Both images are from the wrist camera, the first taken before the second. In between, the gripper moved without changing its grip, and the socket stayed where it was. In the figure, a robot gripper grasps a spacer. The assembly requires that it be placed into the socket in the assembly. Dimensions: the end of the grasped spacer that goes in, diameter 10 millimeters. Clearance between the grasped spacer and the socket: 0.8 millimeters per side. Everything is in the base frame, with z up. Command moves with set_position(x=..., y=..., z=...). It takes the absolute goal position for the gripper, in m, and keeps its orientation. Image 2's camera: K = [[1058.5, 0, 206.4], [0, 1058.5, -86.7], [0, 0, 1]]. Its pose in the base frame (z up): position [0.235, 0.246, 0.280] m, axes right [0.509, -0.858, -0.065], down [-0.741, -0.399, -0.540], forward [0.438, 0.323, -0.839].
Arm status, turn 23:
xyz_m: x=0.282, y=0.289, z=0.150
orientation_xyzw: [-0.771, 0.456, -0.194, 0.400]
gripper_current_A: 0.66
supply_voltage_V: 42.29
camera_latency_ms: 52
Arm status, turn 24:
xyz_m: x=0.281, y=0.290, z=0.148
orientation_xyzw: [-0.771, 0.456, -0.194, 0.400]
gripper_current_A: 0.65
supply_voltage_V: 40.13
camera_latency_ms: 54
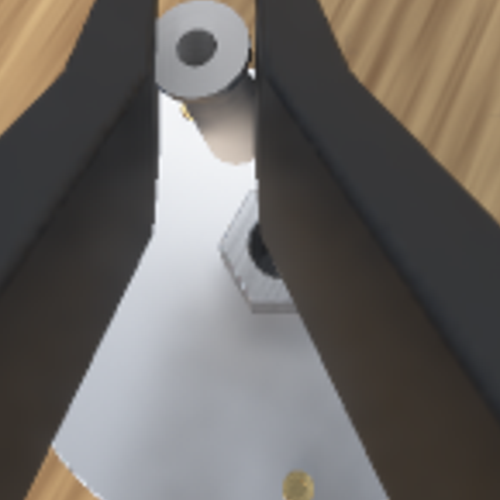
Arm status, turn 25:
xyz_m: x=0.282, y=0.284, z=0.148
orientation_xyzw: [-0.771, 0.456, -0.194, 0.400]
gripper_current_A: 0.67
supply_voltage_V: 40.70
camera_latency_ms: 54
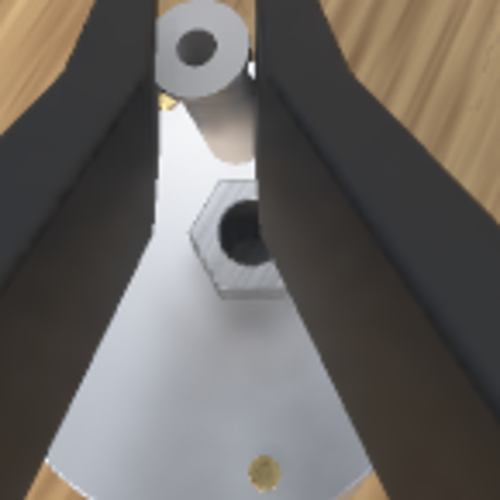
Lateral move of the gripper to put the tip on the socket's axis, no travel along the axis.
set_position(x=0.280, y=0.282, z=0.148)
